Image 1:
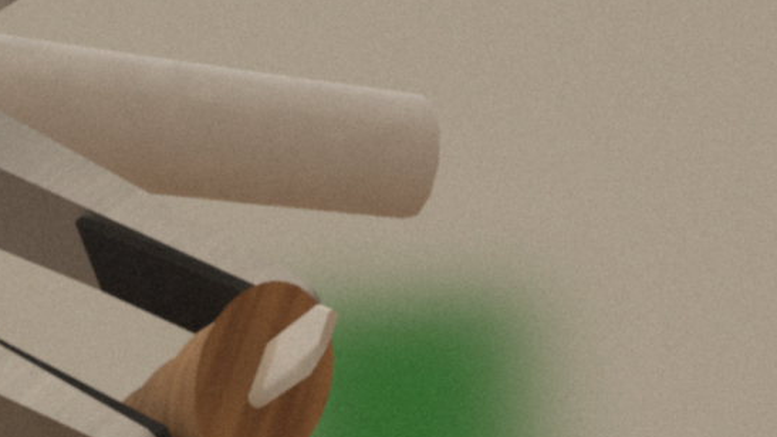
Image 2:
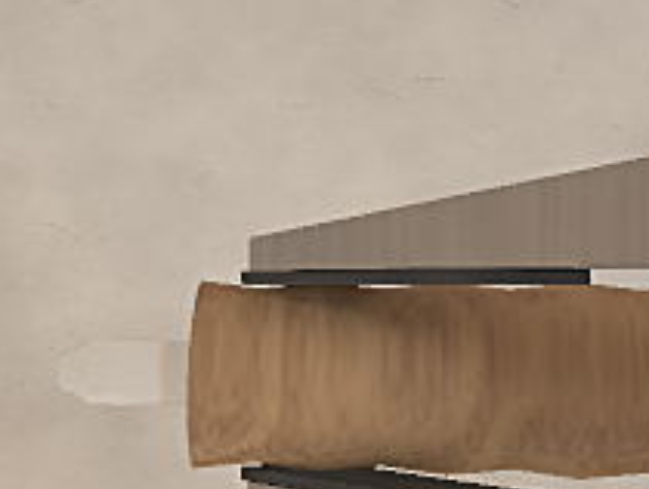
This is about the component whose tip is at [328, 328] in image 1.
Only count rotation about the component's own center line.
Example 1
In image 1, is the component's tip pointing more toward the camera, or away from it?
Toward

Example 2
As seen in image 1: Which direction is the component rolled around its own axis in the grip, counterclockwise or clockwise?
Counterclockwise

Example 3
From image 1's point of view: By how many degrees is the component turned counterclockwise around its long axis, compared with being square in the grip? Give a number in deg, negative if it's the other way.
25

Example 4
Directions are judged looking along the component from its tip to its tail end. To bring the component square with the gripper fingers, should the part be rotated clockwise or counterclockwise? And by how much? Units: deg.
Clockwise, 25 deg
